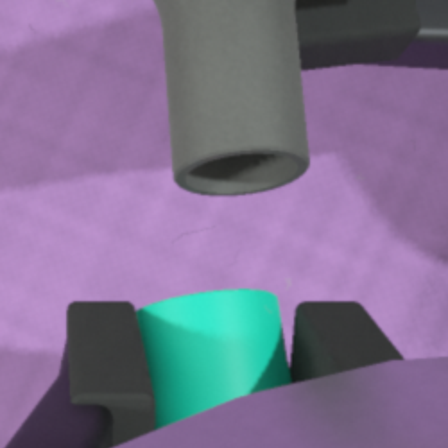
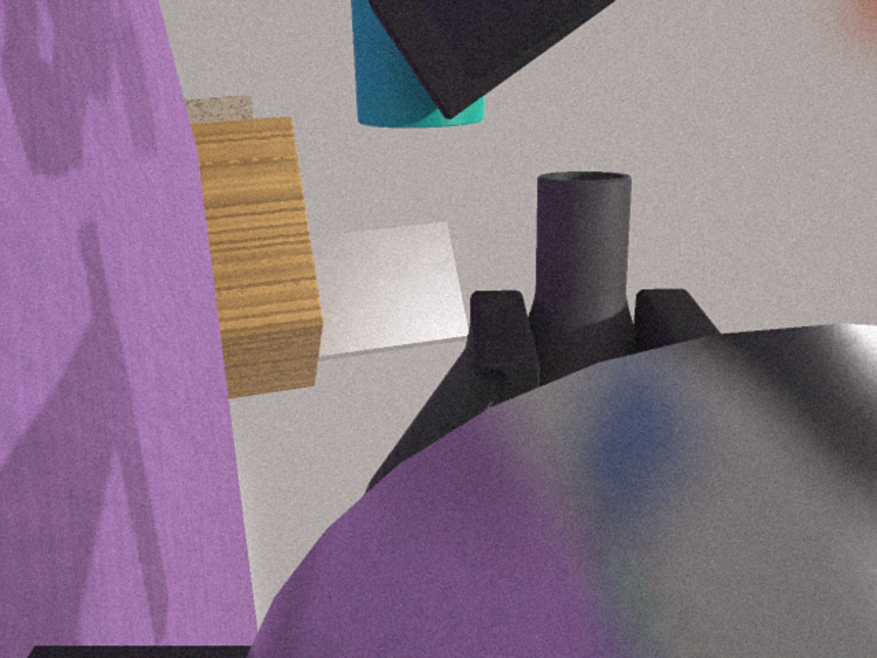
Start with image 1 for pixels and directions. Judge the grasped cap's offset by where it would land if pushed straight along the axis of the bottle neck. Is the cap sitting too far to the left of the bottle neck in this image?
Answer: Yes
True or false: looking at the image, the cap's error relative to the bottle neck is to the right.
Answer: False
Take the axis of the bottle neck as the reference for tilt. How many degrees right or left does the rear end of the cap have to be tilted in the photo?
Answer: 4° left.
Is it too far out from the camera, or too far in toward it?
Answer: Too far out from the camera, 27.7 mm.
